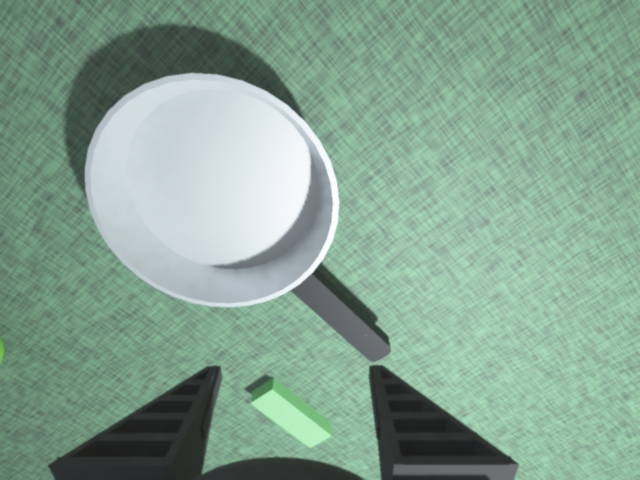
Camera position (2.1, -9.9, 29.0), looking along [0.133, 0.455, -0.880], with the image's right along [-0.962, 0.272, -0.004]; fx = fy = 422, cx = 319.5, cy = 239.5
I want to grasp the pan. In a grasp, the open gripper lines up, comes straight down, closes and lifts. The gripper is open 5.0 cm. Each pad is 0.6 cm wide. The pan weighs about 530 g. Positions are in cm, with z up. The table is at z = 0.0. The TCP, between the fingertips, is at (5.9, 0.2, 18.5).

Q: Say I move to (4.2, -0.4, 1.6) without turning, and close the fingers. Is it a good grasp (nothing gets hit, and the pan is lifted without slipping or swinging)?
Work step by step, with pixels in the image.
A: Open fingertips: (293, 174) and (367, 173)
Their height above the table: 1.6 cm
Way in: clear.
The fingers overlap it by 2.0 cm from their tips.
Width at the pads: 1.0 cm
Once gripped, the pads press on it about 15° from head-on.
Weight: about 530 g
Center of mass: (228, 199), 7.4 cm horizontally from the middle of where it's gripped
That's more twist than the pads can resist.
Answer: No.
